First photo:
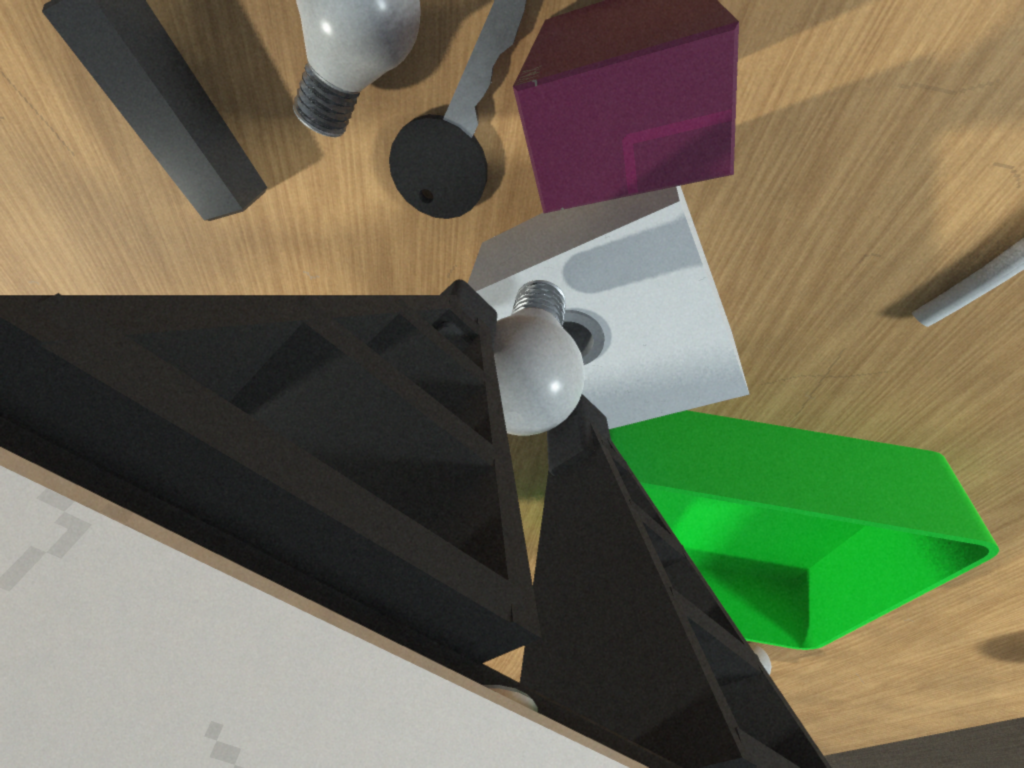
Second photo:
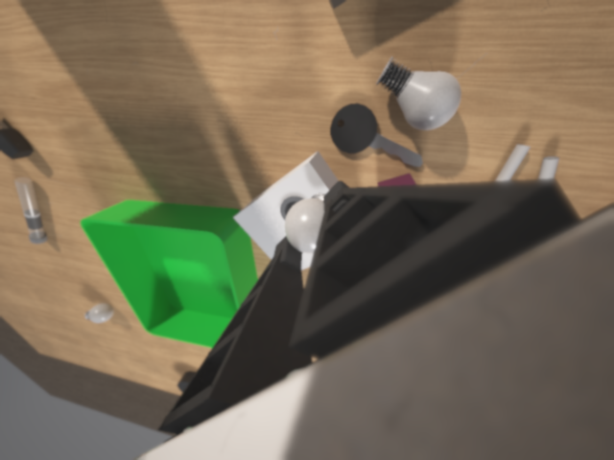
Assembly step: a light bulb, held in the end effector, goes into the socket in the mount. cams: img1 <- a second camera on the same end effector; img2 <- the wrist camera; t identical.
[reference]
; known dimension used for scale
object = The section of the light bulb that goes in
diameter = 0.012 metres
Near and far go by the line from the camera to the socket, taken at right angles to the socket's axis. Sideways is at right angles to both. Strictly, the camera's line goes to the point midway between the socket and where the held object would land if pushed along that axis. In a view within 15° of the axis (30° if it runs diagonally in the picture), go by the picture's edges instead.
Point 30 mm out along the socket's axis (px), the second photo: (279, 240)
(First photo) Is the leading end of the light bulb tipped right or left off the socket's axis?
Right
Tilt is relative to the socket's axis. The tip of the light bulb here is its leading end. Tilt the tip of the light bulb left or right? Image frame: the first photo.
Left
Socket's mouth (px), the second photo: (295, 212)
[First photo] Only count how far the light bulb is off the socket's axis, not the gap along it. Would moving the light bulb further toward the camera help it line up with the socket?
No
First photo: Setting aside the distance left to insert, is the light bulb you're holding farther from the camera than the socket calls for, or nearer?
Nearer
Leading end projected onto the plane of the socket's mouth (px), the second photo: (321, 199)
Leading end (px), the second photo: (320, 203)
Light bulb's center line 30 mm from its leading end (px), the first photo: (520, 388)
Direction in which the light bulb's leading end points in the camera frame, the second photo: [0.18, -0.47, 0.86]
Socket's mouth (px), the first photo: (567, 341)
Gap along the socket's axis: 4.8 mm
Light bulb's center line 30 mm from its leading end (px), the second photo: (311, 230)
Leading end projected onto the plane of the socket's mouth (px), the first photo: (543, 288)
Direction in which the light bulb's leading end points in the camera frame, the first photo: [0.17, -0.68, 0.72]
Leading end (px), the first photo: (541, 300)
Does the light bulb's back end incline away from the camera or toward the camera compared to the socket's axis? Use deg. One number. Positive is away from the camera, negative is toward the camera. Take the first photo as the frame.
-2
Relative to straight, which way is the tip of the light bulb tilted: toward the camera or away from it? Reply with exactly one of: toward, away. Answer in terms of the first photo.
away
